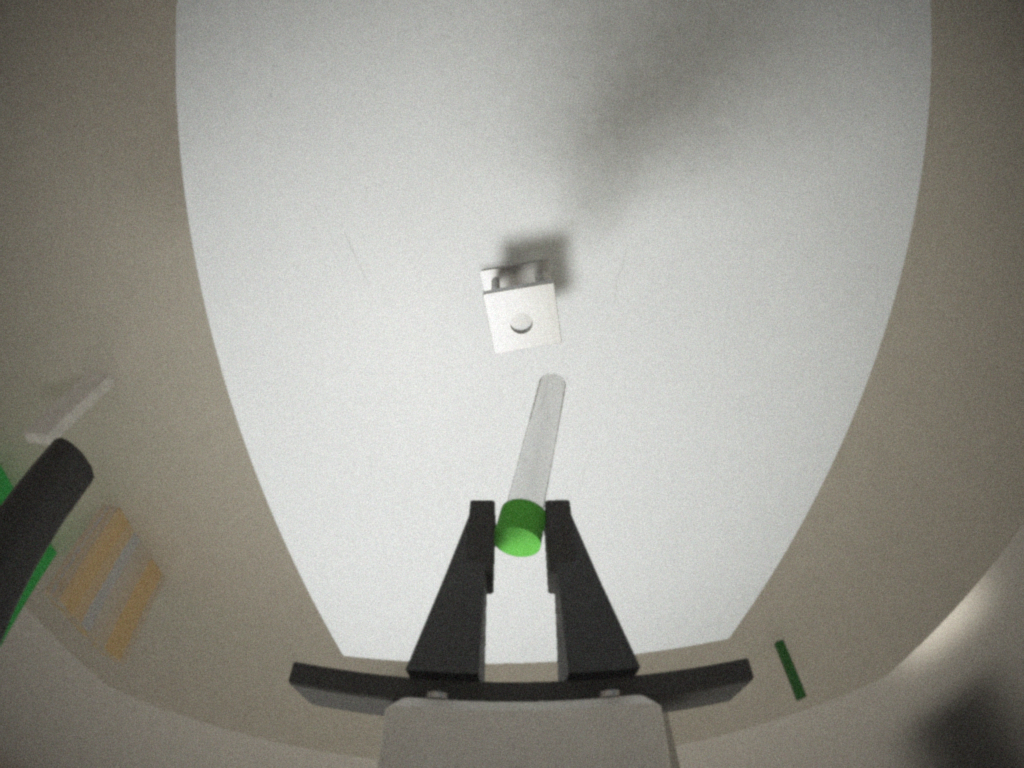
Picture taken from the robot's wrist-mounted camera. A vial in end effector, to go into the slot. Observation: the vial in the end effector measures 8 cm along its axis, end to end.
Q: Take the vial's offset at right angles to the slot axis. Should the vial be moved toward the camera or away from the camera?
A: toward the camera
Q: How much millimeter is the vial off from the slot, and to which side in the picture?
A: 8.9 mm to the right
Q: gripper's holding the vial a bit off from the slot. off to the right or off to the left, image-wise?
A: to the right
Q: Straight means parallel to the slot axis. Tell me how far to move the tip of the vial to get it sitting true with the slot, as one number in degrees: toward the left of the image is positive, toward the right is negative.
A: 13°
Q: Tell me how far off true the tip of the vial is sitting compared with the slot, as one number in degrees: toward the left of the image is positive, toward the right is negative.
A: -13°
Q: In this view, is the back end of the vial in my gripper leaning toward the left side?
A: Yes
